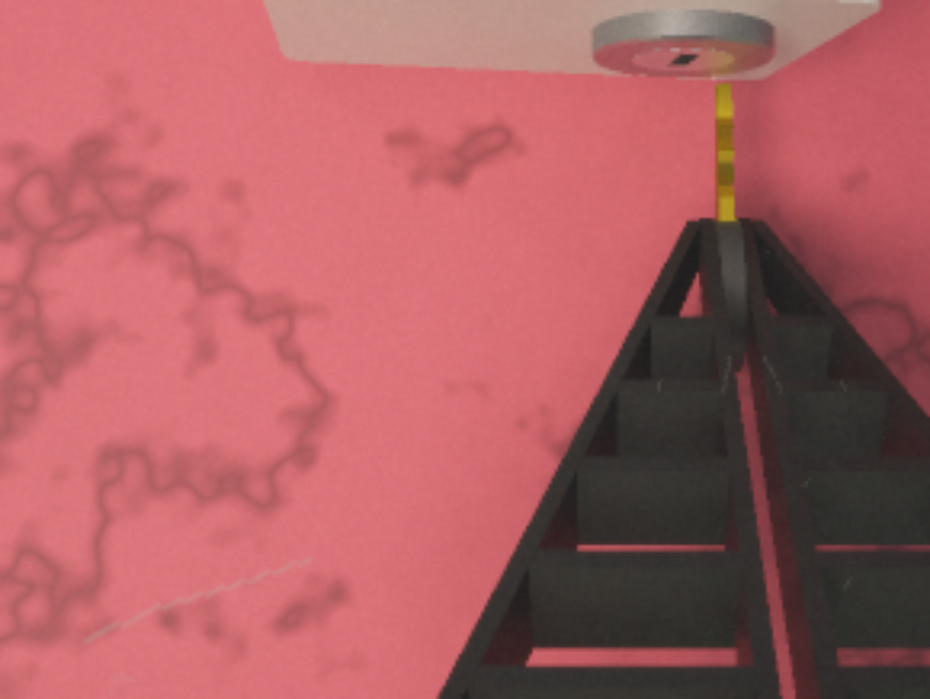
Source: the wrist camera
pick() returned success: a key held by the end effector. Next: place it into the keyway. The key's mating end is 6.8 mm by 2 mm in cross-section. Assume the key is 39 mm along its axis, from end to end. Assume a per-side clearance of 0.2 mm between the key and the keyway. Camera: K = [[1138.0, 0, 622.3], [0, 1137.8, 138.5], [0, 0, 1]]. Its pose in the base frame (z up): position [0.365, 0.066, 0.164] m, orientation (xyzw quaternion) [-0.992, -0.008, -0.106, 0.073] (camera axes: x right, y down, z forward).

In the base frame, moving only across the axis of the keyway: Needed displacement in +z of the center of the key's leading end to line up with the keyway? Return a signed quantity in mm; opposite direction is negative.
+14
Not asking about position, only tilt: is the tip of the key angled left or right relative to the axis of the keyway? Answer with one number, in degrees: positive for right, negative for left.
0
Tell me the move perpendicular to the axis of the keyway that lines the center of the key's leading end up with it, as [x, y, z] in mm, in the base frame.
[-9.5, 0.0, 13.8]
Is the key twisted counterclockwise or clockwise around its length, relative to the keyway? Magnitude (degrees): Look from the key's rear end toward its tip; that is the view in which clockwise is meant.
Unclear from this view: probably between 8 degrees clockwise and 23 degrees counterclockwise. I'd look again from closer, or from another side.
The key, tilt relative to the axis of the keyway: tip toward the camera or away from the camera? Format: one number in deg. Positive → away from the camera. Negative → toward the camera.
0
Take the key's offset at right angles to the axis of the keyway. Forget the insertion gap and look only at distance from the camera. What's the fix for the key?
Move it toward the camera.
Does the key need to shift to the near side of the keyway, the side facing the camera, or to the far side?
near
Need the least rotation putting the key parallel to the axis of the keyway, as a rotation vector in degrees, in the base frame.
[0, 0, 0]
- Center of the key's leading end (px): (723, 85)
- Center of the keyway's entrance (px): (683, 59)
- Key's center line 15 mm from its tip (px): (725, 193)
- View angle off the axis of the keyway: 78 degrees
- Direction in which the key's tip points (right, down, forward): [0.00, -0.99, 0.15]
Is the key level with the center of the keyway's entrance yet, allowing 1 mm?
Yes
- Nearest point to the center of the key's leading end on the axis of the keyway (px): (683, 61)
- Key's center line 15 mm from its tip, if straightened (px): (725, 193)
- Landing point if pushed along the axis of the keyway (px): (723, 84)
